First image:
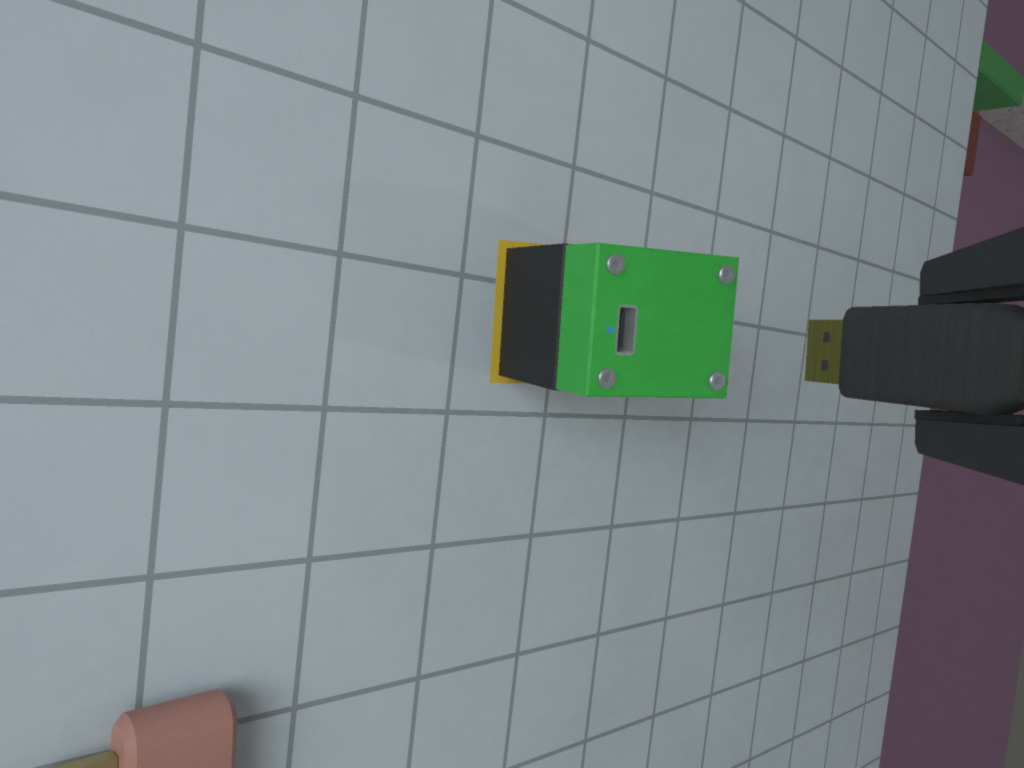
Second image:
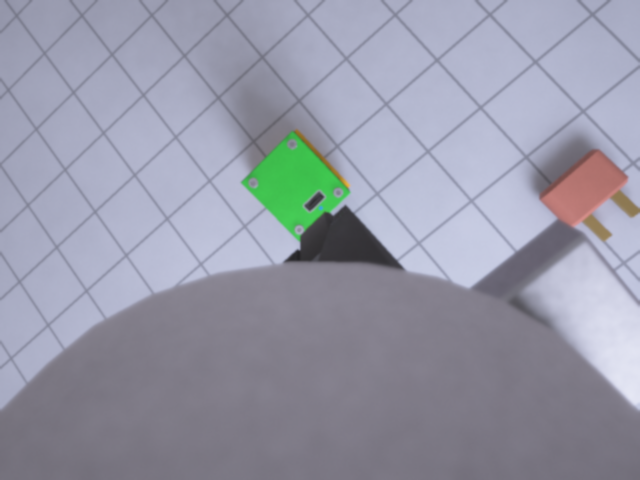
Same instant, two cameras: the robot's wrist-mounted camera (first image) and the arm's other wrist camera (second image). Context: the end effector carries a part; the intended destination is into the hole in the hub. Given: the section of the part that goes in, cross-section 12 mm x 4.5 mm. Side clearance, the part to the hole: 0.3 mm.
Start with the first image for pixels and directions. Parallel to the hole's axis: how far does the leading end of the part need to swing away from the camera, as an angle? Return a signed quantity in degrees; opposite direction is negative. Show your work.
If it were straight, the part would be seen about 45° from end-on
It's seen about 39° from end-on
Its tail end leans 45 - 39 = 6° towards the camera, so its leading end points away from the camera
Final answer: -6
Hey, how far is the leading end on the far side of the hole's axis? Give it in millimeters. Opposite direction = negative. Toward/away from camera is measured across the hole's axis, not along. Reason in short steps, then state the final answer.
Leading end at [815, 350], hole at [626, 330]
Gap along the axis ≈ 73.4 mm
Pushed straight in, it lands at [618, 329]
Its miss has a component of 8.2 px towards the camera
Scale that way ≈ 3.06 px/mm
Offset = 8.2 / 3.06 = 2.7 mm
Final answer: -2.7
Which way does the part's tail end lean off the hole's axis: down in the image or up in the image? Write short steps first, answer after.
Leading end at [815, 350]
30 mm back along its center line: [939, 356]
If it were straight, that would be at [953, 365]
The difference has a component of 7.2 px up in the image
At about 6.19 px/mm, that's 7.2 / 6.19 = 1.2 mm
Its tail end leans asin(1.2 / 30) = 2° that way, so its leading end points down in the image
Final answer: Up
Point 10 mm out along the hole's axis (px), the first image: [646, 332]
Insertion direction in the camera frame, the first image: [-0.41, -0.12, 0.90]
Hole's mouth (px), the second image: [314, 201]
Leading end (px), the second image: [318, 223]
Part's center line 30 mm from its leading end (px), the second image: [322, 244]
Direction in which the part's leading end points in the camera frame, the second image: [-0.05, -0.29, 0.96]
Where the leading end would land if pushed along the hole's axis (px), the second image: [317, 204]
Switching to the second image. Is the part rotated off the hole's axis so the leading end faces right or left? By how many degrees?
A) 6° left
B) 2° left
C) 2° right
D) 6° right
B
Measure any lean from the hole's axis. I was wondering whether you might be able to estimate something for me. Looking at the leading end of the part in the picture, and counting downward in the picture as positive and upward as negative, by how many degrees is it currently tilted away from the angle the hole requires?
-6°
